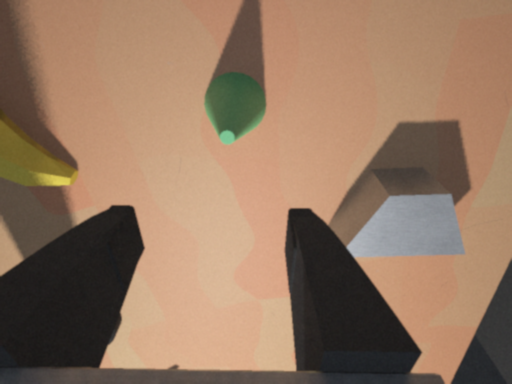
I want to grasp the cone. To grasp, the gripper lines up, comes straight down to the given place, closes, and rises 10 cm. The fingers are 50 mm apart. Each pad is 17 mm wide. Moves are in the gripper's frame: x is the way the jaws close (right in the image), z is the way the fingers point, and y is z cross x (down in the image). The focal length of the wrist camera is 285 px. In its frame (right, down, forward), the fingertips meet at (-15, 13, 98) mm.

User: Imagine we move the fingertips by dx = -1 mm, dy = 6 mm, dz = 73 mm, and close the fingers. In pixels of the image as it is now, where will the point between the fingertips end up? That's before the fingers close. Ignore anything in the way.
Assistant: (229, 154)

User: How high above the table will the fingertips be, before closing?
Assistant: 38 mm

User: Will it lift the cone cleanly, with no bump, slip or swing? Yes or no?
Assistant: No
